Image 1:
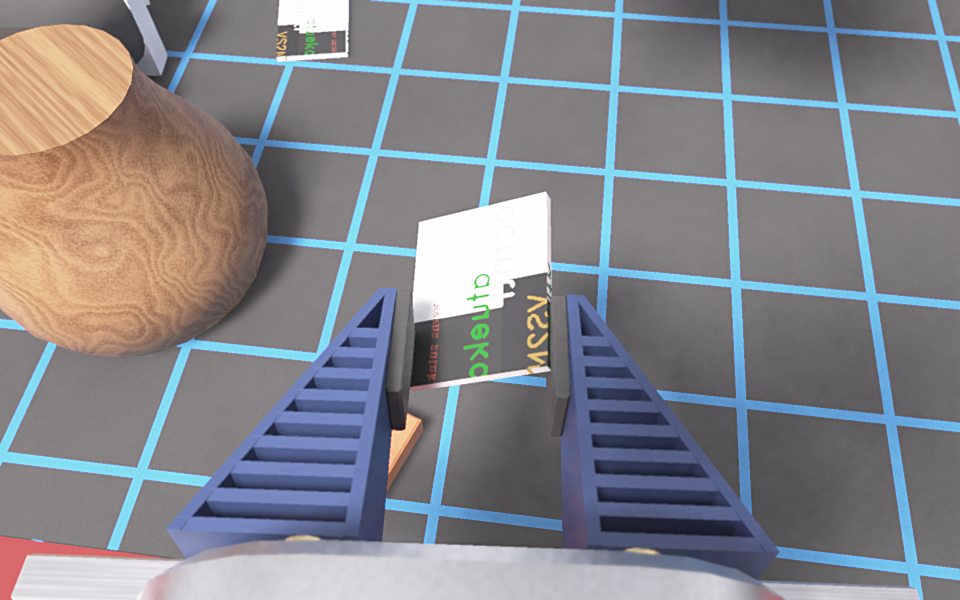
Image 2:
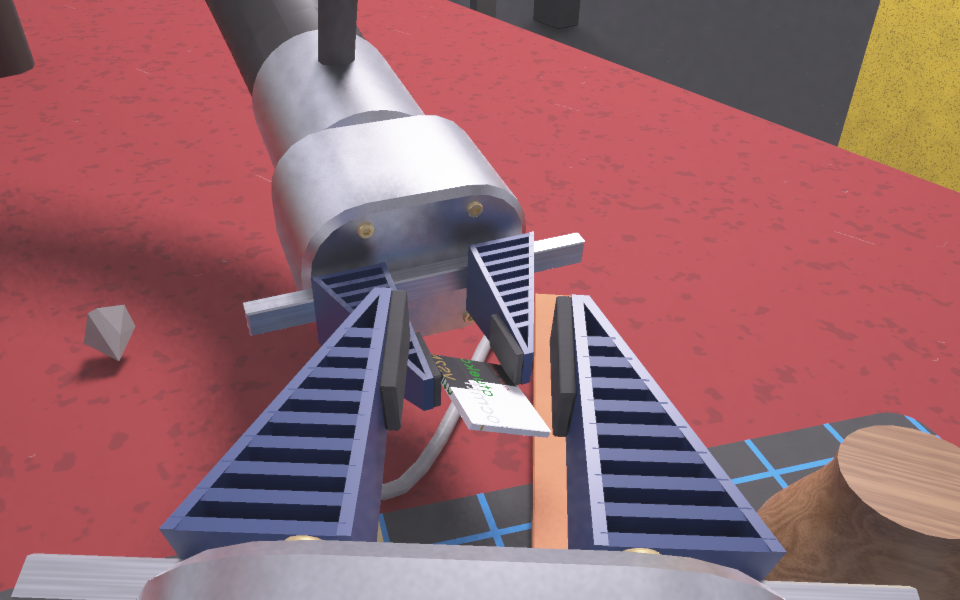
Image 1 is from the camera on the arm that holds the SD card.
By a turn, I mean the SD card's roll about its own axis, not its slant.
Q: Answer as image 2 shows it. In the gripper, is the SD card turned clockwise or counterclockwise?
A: clockwise
